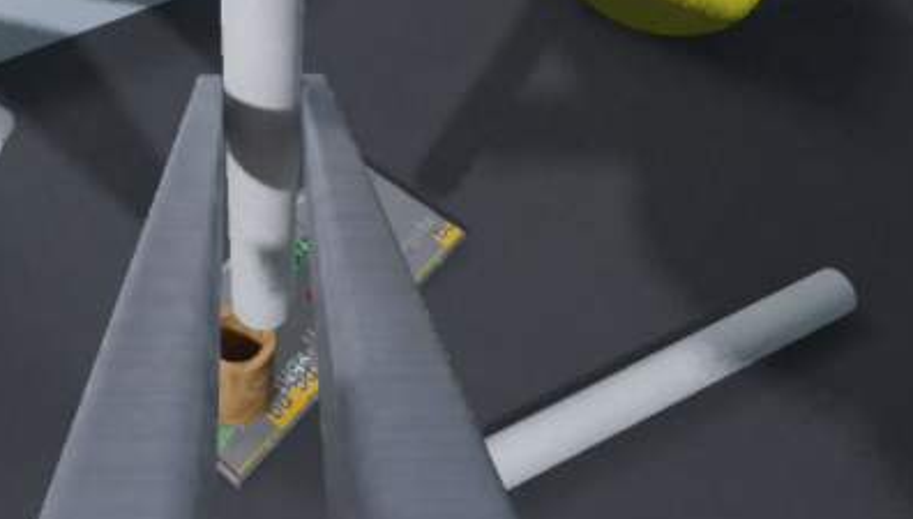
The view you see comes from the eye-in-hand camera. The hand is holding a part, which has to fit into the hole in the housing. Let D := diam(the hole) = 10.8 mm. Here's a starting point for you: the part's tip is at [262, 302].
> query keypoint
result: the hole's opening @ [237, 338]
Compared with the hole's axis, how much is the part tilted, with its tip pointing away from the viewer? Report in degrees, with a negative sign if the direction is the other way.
0
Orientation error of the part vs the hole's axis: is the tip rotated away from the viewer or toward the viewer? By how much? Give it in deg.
0 degrees
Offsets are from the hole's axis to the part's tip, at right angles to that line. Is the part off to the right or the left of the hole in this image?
The right
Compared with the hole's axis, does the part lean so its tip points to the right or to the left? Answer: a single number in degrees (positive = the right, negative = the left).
0
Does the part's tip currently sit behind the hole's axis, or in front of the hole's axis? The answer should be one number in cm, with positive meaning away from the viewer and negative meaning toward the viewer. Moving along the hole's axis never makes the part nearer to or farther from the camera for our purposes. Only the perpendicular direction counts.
-1.04
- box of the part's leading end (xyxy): [232, 276, 293, 329]
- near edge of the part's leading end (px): [263, 329]
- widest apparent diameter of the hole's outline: 55 px
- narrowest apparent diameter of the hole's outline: 49 px
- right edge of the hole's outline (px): [264, 337]
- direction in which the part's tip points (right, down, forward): [-0.01, 0.67, 0.74]
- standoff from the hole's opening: 3.15 cm
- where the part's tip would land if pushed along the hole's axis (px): [262, 386]
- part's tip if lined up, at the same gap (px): [234, 251]
